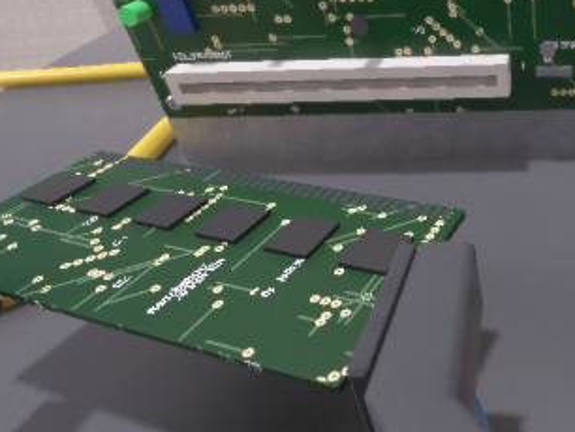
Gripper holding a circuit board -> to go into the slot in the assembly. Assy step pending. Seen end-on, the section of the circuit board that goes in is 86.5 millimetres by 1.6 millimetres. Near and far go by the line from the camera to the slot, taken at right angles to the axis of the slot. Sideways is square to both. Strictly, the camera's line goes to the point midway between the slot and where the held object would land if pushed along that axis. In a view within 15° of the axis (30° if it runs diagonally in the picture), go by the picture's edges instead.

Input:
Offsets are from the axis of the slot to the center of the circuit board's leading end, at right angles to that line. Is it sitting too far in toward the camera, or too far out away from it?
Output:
Too far in toward the camera
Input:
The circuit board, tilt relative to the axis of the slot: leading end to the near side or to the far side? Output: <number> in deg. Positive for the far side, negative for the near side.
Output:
-12
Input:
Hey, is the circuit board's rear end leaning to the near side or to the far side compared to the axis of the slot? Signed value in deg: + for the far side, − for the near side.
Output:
+12
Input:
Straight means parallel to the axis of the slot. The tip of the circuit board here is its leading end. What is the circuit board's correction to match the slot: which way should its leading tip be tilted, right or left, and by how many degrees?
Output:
Left, 10 degrees
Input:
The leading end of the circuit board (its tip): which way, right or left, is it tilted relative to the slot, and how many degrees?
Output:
Right, 10°
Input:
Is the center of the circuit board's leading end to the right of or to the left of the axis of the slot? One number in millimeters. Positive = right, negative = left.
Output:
+1.3
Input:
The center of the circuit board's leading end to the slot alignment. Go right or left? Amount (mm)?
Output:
1.3 mm left
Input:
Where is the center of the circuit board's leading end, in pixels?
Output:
(263, 179)
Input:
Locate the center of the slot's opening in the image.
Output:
(335, 85)
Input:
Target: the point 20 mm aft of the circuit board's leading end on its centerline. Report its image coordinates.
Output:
(179, 242)
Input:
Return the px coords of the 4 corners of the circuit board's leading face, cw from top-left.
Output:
(107, 151), (454, 207), (455, 214), (110, 157)
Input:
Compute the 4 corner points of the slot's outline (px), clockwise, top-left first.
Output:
(179, 83), (494, 75), (495, 86), (184, 94)
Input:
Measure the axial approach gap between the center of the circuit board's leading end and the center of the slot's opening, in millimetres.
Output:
49.5
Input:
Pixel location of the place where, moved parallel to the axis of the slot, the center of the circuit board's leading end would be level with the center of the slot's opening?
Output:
(346, 80)
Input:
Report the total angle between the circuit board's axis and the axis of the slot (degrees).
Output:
16
